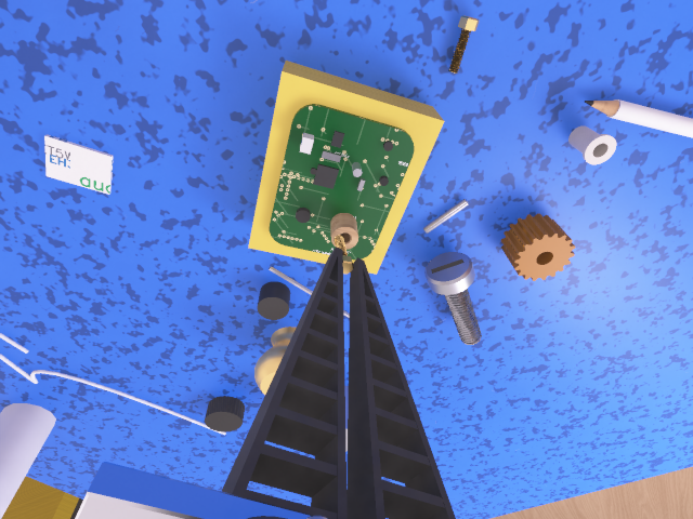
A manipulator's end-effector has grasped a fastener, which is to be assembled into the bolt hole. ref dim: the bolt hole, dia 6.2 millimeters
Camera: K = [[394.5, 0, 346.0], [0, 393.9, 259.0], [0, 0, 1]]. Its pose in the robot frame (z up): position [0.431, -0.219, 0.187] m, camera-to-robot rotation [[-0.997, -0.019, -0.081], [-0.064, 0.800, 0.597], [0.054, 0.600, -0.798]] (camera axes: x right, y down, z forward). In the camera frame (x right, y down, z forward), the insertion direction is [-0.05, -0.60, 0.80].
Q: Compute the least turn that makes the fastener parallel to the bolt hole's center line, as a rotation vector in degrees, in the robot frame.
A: [3, 6, 0]
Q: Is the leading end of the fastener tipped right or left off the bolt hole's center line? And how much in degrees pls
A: Left, 5.4°
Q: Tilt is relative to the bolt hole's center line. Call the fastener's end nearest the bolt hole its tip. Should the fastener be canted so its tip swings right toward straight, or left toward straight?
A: Right
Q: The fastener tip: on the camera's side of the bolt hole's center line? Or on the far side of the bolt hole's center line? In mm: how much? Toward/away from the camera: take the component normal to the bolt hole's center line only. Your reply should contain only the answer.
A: 0 mm
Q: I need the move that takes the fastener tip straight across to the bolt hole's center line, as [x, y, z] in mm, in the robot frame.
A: [-3.2, 0.0, 0.0]
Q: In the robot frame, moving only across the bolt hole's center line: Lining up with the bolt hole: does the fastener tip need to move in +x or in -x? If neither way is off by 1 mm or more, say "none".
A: -x
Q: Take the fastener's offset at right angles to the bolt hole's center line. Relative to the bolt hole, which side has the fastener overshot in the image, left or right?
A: Left
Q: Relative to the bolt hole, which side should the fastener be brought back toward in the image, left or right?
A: Right
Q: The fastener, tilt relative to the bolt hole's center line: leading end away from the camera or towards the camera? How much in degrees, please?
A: Towards, 3.6°
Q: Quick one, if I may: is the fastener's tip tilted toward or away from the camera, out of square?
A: Toward
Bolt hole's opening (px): (344, 238)
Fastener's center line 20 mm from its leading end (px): (344, 263)
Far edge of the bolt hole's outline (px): (345, 243)
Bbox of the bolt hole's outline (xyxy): [338, 233, 350, 243]
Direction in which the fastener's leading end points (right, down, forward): [-0.15, -0.64, 0.75]
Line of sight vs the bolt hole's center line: 34.0°
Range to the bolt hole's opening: 20.4 cm
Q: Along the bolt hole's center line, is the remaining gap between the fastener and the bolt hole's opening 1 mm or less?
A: Yes
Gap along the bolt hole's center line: 0 mm
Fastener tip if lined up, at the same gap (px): (344, 238)
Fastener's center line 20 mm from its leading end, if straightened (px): (340, 262)
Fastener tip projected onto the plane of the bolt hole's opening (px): (338, 238)
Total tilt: 6.5°
